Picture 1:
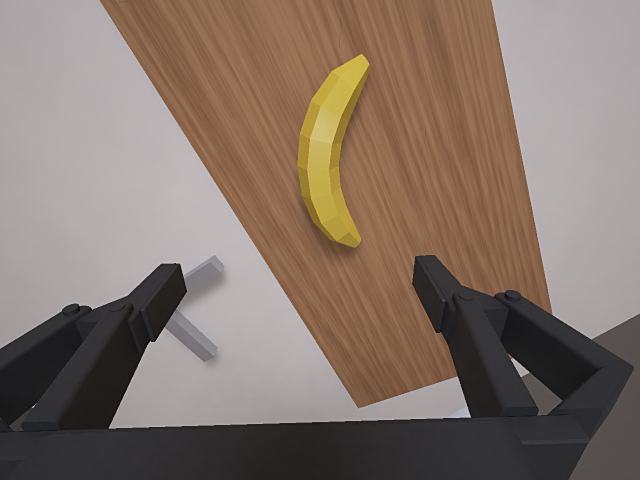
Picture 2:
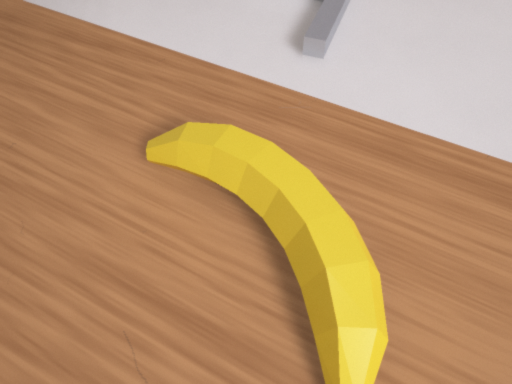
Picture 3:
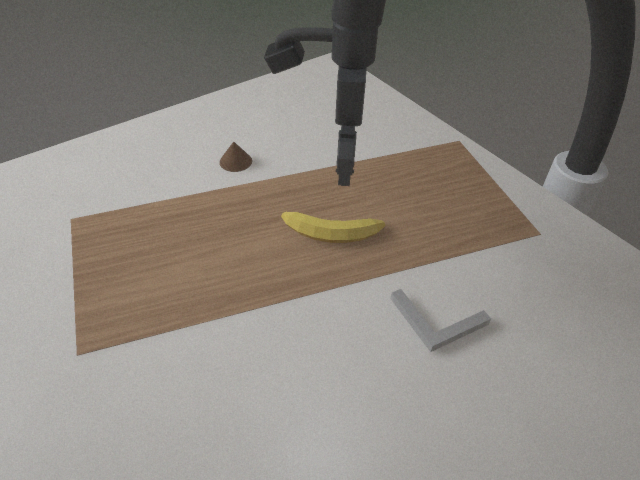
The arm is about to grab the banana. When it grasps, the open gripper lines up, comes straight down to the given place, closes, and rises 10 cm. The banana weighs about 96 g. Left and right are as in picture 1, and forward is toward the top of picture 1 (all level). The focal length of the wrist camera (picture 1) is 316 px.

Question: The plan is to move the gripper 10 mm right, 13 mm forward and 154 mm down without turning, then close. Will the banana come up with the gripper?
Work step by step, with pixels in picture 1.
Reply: Open fingertips: (260, 167) and (376, 164)
Their height above the table: 11 mm
Way in: clear.
The fingers overlap it by 19 mm from their tips.
Width at the pads: 35 mm
Once gripped, the pads press on it head-on.
Weight: about 96 g
Center of mass: (328, 165), 8 mm horizontally from the middle of where it's gripped
The pads can hold that.
Answer: Yes.

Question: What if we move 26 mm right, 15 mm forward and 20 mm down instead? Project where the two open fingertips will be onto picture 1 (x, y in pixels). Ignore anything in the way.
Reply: (249, 227) and (460, 221)

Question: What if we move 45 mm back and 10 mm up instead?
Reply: (193, 371) and (407, 365)

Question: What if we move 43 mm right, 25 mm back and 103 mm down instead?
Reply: (297, 232) and (427, 228)

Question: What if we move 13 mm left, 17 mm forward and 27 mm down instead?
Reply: (170, 217) and (374, 210)

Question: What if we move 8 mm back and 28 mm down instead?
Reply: (207, 262) and (396, 256)

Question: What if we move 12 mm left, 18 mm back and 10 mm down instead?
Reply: (174, 297) and (378, 290)

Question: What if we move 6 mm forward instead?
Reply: (181, 265) and (415, 258)

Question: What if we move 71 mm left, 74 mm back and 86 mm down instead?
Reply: (151, 299) and (279, 295)
